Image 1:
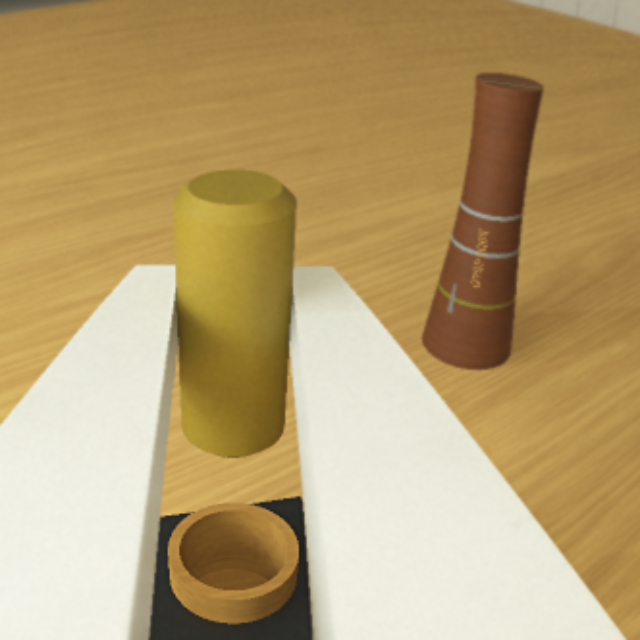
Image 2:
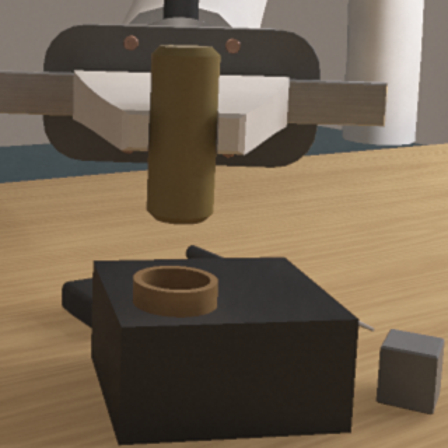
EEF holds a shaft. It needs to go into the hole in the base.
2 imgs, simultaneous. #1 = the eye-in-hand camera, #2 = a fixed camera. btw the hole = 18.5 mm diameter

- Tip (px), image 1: [233, 431]
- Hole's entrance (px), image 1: [233, 548]
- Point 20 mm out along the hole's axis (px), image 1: [234, 463]
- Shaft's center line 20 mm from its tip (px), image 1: [233, 329]
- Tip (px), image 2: [179, 218]
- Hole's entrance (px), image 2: [175, 278]
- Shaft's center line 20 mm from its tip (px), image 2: [182, 139]
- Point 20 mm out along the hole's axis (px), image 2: [178, 204]
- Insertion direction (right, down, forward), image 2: [-0.03, 0.99, 0.15]
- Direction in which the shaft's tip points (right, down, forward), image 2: [-0.03, 0.99, 0.15]
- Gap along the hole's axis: 18.6 mm
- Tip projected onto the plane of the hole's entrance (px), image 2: [176, 289]
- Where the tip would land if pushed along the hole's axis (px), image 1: [232, 510]
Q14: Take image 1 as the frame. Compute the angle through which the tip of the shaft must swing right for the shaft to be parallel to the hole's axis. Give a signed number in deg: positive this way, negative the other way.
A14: 0
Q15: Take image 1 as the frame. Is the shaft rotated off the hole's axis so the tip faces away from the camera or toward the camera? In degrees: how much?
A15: 0°
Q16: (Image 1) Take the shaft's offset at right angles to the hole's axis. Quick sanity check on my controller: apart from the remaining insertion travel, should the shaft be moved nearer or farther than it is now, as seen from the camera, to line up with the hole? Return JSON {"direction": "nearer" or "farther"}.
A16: {"direction": "nearer"}
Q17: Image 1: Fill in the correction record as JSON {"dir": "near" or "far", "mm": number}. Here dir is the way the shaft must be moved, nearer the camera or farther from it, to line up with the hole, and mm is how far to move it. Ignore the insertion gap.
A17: {"dir": "near", "mm": 9.1}
